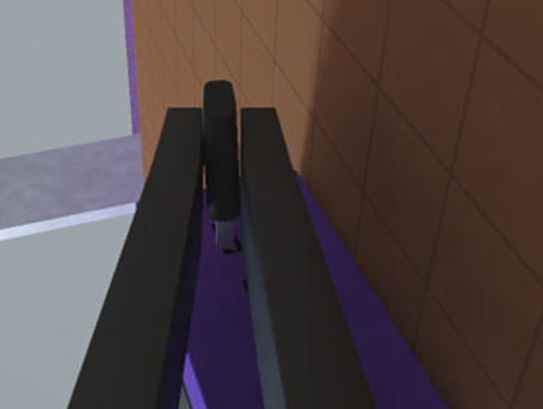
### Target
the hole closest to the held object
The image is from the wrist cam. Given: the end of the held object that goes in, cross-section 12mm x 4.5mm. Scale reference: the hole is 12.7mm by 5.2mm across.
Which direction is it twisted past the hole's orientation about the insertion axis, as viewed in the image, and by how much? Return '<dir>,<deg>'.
clockwise,17

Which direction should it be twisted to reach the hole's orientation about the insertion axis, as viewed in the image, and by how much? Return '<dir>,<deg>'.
counterclockwise,17

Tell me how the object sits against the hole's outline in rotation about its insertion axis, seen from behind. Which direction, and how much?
Clockwise, 17 degrees

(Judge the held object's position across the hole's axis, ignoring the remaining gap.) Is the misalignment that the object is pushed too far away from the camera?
No

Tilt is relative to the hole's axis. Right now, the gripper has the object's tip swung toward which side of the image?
Right

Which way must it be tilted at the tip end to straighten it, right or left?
left

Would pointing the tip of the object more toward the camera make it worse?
No

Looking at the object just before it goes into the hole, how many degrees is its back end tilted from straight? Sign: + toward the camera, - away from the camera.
+4°
